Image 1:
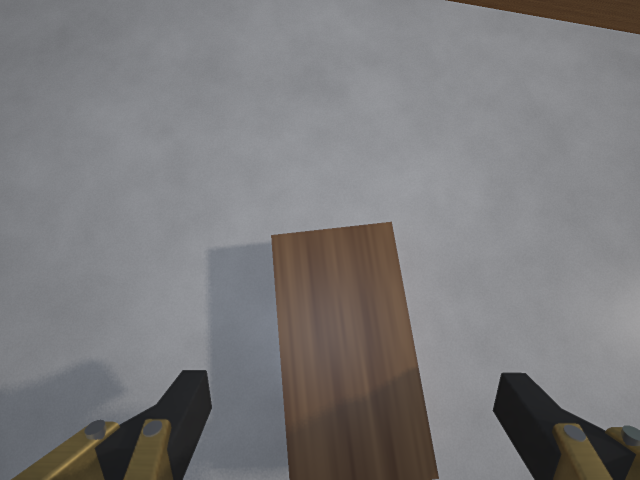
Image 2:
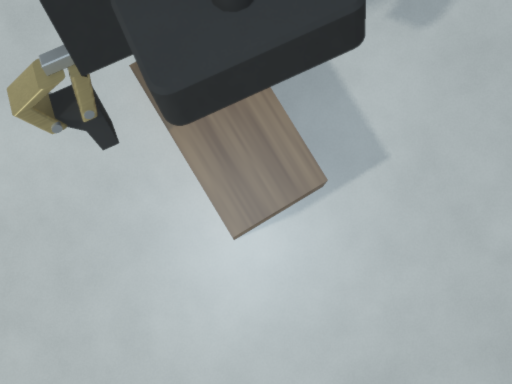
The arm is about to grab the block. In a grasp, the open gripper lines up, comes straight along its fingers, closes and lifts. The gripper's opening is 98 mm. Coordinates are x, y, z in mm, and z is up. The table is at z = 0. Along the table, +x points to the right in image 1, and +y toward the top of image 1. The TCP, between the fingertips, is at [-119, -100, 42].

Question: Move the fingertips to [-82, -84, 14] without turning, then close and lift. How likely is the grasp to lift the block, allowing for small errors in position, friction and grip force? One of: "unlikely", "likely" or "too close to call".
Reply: unlikely
